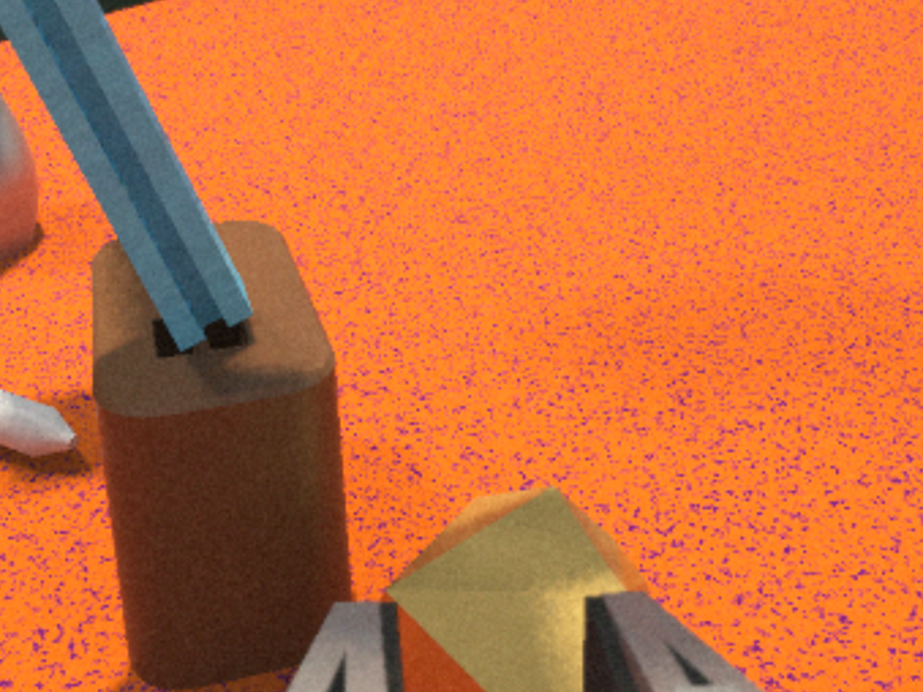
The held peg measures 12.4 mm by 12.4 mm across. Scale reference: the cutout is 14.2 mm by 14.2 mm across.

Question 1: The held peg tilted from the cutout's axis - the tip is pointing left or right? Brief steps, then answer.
Tip at (212, 315)
50 mm back along its center line: (66, 42)
If it were straight, that would be at (182, 10)
The difference has a component of 118.2 px left
At about 6.92 px/mm, that's 118.2 / 6.92 = 17.1 mm
Its back end leans asin(17.1 / 50) = 20° that way, so its tip points right
=> right
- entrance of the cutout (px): (199, 330)
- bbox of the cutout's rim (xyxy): [152, 306, 247, 357]
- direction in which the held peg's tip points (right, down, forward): [0.38, 0.86, 0.34]
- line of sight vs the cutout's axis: 64°
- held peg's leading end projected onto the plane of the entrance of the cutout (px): (214, 329)
